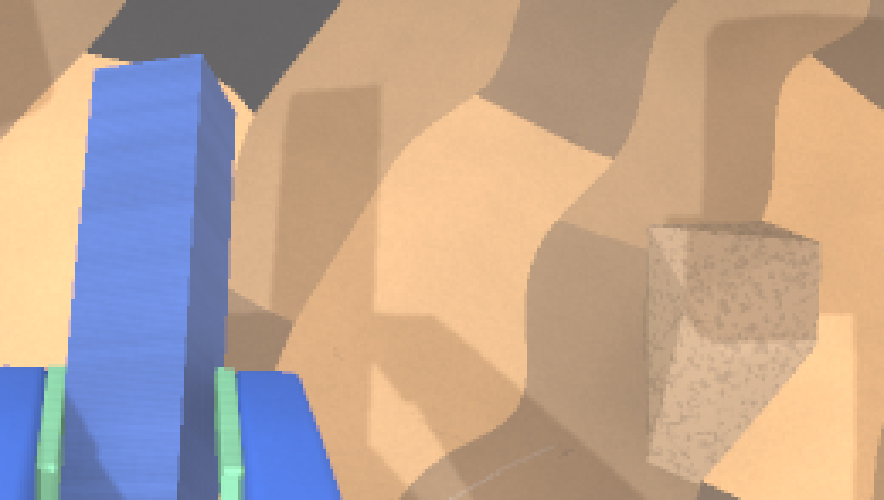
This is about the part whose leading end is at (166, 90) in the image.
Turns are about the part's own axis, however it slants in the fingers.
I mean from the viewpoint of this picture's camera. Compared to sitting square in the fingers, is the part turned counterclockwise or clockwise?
Counterclockwise

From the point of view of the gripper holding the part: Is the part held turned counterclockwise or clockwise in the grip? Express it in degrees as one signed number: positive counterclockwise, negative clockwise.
20

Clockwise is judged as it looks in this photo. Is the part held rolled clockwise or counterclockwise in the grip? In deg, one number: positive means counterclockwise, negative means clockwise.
20

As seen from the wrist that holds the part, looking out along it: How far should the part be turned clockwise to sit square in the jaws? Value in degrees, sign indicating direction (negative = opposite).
20
